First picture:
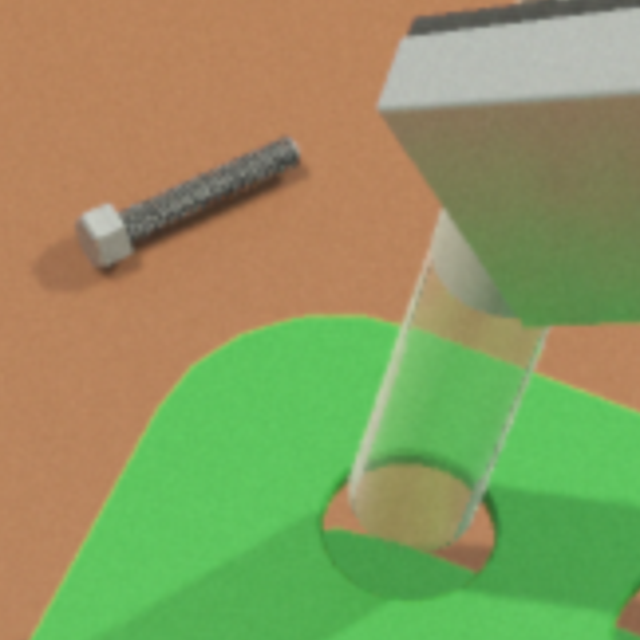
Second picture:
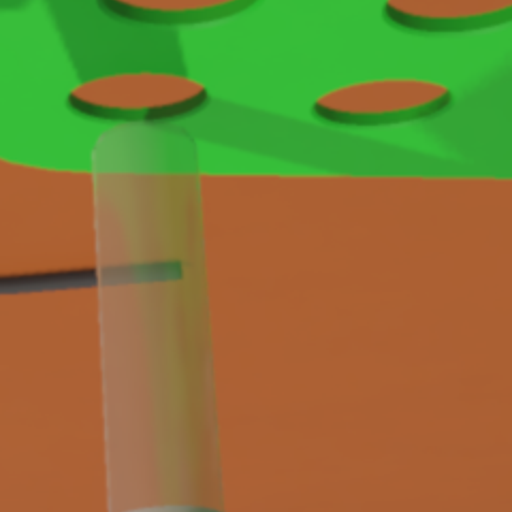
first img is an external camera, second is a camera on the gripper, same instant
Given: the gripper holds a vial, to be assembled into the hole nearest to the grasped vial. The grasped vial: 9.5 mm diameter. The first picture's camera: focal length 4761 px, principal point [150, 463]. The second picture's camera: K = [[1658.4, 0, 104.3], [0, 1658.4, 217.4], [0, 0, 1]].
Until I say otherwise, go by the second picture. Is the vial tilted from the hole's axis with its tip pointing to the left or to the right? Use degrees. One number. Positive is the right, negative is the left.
-1

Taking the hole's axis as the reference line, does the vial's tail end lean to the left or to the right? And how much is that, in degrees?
Right, 1°

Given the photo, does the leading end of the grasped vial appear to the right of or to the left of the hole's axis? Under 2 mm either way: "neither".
neither

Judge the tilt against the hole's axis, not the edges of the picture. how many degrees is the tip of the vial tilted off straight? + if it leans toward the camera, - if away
-8°
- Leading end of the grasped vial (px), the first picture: [410, 500]
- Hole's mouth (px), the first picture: [409, 524]
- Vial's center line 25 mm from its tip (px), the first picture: [474, 329]
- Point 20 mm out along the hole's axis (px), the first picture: [424, 376]
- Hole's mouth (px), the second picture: [137, 101]
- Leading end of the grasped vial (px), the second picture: [144, 142]
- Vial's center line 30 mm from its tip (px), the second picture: [163, 464]
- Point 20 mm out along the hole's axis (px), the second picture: [145, 314]
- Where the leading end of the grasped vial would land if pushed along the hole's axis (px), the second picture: [142, 100]
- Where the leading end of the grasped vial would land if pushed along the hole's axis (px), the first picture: [407, 529]

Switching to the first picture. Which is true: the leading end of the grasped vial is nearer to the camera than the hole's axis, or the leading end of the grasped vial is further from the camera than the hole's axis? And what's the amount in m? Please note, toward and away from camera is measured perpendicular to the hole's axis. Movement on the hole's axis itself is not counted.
0.000 m
